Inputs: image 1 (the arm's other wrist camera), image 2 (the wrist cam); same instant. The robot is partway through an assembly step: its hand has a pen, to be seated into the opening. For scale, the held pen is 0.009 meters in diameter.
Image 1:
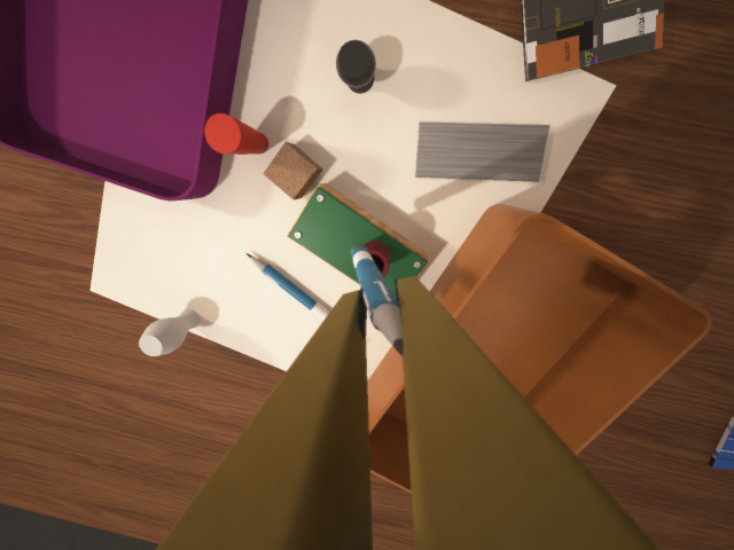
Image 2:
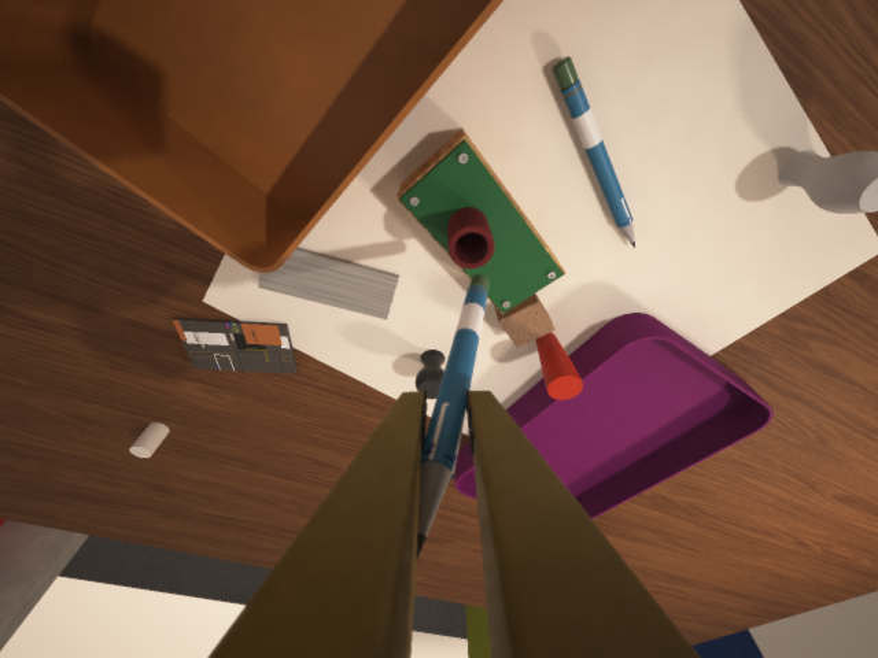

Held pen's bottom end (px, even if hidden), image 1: (358, 250)
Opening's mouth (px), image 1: (371, 266)
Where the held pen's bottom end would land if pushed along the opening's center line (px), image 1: (359, 247)
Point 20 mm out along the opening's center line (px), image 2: (475, 269)
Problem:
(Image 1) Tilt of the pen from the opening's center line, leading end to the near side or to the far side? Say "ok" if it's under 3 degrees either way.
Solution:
Far side
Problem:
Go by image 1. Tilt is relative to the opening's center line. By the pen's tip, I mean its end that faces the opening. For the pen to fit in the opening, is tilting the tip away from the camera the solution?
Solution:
No
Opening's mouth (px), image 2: (471, 248)
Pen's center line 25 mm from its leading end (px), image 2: (472, 312)
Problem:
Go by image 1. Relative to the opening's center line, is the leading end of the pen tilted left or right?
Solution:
Left
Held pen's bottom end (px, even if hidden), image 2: (480, 281)
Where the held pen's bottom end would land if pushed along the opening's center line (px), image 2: (478, 274)
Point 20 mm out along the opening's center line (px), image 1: (369, 277)
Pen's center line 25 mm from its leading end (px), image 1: (362, 259)
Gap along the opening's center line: 7 mm
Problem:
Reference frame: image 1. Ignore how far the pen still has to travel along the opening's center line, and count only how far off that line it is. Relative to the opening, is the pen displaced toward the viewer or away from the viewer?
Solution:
Toward the viewer
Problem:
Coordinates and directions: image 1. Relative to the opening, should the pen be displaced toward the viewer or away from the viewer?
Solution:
Away from the viewer
